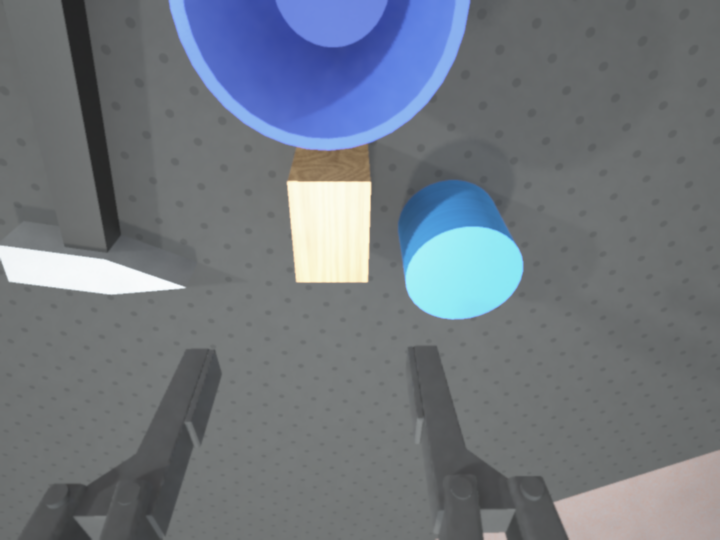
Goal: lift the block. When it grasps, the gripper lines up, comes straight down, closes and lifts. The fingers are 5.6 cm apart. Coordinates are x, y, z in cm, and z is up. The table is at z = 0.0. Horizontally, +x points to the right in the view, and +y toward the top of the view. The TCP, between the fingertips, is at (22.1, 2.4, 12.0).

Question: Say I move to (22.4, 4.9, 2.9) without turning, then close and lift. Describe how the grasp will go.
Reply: It's held firmly, and lifts cleanly.

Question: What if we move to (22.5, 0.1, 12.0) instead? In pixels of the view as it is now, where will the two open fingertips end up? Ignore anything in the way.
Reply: (243, 407) and (412, 404)

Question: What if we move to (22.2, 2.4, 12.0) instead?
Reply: (220, 361) and (407, 358)

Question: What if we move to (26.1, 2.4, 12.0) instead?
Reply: (354, 359) and (540, 357)

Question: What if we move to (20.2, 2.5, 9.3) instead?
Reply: (180, 301) and (343, 299)

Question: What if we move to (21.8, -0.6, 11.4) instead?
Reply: (230, 408) and (390, 405)

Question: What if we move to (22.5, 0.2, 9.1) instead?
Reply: (258, 342) and (405, 340)

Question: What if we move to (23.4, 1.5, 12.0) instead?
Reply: (265, 379) and (445, 377)

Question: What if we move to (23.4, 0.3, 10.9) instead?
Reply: (274, 378) and (435, 376)
